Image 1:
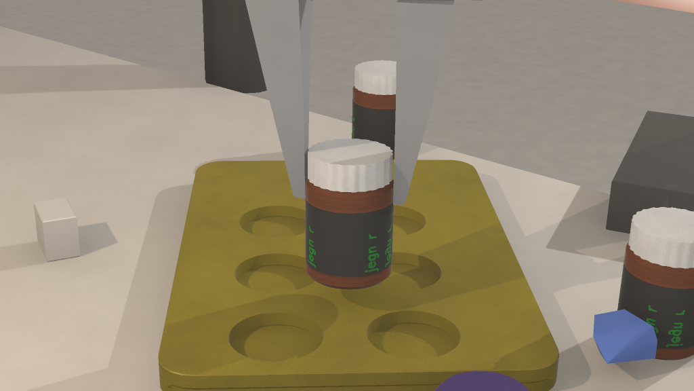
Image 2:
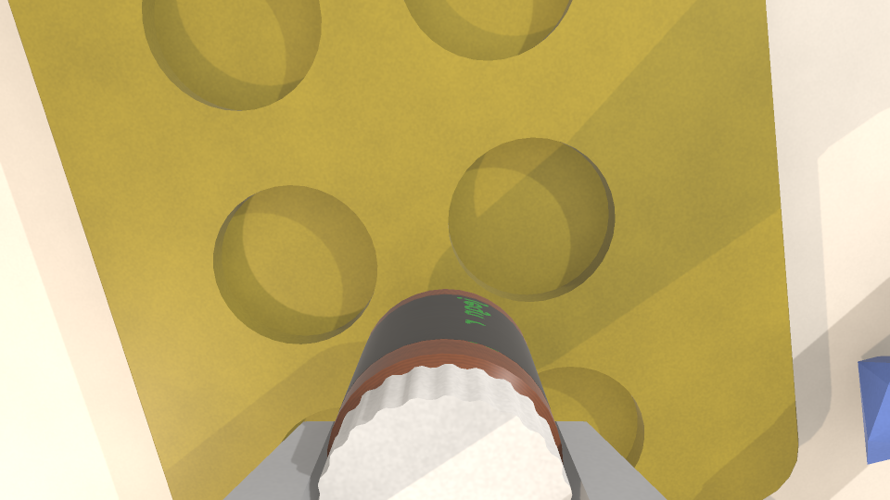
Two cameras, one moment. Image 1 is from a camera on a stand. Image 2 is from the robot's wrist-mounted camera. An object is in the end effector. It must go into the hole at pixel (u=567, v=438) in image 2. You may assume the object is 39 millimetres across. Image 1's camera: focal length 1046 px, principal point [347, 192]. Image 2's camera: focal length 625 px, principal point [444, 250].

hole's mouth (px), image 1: [413, 333]
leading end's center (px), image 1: [348, 272]
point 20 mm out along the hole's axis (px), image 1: [415, 292]
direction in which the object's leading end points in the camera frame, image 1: [-0.01, 0.94, 0.35]
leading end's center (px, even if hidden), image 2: [446, 367]
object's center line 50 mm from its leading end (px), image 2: [444, 487]
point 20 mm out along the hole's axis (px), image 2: [583, 482]
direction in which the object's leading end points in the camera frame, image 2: [0.01, -0.19, 0.98]
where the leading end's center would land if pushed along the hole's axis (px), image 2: [446, 345]
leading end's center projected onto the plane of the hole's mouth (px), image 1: [348, 299]
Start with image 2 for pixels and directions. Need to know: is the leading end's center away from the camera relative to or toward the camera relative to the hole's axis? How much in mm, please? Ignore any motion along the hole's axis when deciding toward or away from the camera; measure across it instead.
toward, 32.4 mm
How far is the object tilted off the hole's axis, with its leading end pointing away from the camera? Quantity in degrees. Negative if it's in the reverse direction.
2
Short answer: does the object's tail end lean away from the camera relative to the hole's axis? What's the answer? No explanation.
no
